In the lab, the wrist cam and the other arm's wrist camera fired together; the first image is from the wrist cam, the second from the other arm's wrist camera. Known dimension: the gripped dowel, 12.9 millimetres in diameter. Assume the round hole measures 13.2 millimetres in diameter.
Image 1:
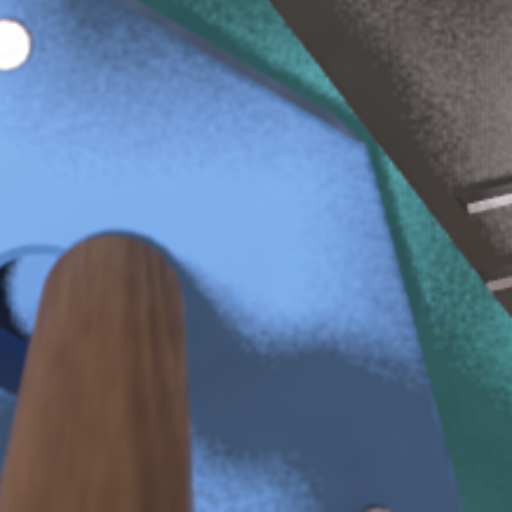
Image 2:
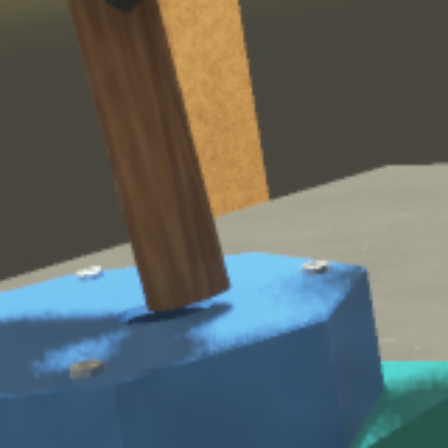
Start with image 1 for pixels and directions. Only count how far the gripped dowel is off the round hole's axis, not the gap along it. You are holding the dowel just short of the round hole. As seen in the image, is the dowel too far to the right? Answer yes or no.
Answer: Yes

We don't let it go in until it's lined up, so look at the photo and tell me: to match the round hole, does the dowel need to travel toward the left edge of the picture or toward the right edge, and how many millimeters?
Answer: Toward the left edge, 6.5 mm

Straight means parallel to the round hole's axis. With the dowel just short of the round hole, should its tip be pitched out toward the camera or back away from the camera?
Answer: Back away from the camera

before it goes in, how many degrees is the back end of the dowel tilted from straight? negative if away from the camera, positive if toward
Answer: -5°

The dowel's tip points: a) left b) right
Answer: b

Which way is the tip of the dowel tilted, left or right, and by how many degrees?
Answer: Right, 2 degrees

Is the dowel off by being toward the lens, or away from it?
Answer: Toward the lens, 3.2 mm.

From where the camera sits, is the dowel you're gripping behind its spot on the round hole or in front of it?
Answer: In front
